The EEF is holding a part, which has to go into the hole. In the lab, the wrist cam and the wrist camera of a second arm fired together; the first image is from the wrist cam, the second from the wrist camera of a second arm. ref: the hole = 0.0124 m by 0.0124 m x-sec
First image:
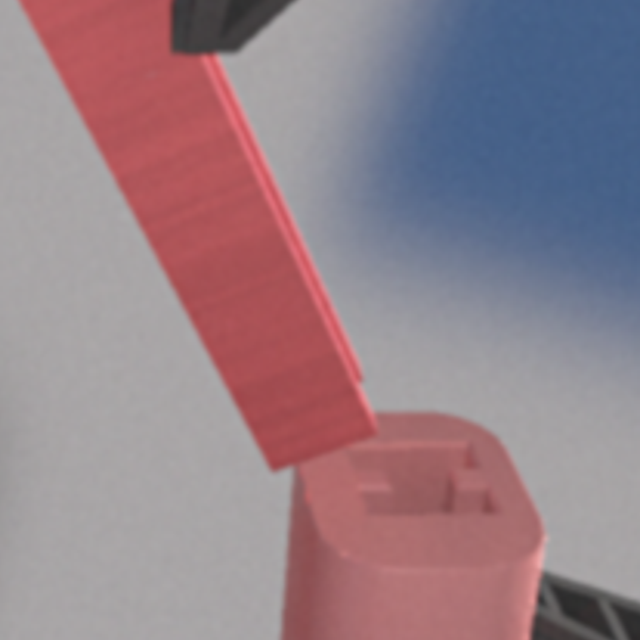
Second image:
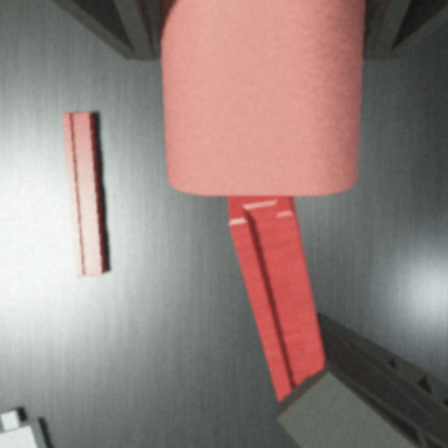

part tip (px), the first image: (317, 420)
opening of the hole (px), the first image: (421, 476)
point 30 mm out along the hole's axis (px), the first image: (454, 203)
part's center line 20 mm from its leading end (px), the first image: (244, 272)
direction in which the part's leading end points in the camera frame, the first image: [0.41, 0.70, 0.58]
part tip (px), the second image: (259, 194)
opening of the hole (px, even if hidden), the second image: (254, 174)
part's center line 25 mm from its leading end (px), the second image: (280, 285)
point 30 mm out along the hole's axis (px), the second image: (254, 344)
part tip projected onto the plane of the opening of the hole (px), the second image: (258, 153)
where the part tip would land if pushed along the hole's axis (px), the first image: (312, 482)
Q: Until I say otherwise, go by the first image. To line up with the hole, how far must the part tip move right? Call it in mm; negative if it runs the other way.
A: 10.7
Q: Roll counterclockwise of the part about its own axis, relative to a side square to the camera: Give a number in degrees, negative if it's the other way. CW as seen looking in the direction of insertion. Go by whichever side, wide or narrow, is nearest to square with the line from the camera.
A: -9
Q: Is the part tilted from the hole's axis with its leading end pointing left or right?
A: right
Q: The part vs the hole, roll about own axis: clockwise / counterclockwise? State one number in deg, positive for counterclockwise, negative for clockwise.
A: -1
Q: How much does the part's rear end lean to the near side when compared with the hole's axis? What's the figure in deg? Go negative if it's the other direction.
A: 16
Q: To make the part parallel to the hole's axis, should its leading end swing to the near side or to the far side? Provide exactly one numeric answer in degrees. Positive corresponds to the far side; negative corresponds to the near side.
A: -16
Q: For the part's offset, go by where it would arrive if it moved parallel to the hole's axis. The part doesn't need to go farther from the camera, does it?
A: Yes, it does.
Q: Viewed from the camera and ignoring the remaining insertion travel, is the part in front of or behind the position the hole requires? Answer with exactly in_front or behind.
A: in_front
